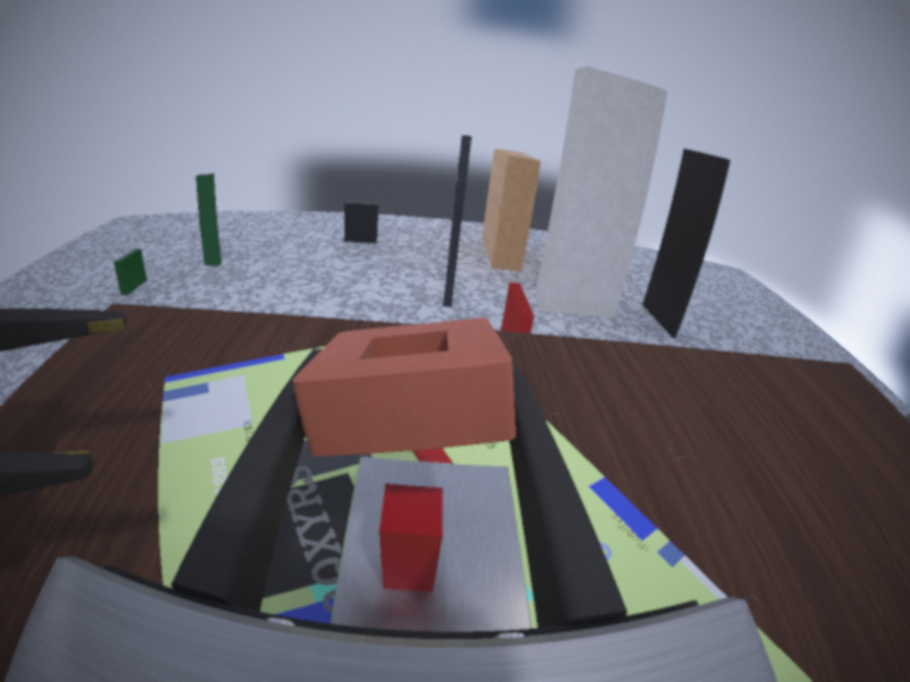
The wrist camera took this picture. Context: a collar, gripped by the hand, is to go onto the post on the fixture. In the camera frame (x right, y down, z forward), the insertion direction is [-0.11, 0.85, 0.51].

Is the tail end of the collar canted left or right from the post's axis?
left

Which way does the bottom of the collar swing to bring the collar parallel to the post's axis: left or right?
left

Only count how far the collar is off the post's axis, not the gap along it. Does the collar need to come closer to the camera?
Yes.

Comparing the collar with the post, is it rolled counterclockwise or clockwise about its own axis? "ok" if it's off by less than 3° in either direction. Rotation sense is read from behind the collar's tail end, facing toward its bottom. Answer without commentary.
ok

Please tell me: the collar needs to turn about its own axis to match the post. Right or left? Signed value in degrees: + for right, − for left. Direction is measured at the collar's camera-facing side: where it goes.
-1

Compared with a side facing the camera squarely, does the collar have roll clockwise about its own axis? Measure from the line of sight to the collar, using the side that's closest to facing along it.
yes

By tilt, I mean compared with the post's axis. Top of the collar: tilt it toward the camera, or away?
Toward

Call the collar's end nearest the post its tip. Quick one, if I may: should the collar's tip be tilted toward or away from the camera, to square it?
Away

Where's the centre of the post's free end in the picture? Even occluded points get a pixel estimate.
[412, 508]

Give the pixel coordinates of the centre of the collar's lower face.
[415, 408]

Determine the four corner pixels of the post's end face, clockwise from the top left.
[385, 483], [443, 487], [442, 535], [378, 531]

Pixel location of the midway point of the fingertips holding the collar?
[413, 360]

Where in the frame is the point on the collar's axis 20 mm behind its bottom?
[407, 349]

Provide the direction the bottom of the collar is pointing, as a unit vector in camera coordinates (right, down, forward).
[0.09, 0.96, 0.25]

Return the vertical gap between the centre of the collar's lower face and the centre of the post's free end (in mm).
46.2 mm

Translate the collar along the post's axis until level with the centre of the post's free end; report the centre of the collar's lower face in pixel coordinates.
[410, 493]

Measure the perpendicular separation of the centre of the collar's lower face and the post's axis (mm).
7.5 mm
